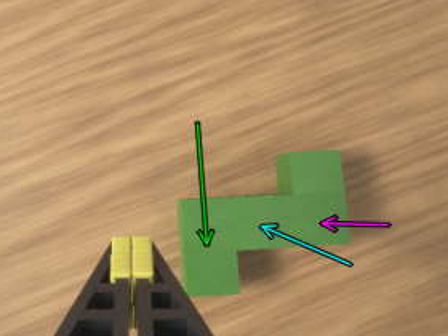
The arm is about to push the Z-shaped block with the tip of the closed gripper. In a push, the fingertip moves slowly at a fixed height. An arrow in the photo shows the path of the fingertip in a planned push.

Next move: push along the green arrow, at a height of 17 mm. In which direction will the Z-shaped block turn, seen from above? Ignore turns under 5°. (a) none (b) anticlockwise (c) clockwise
b
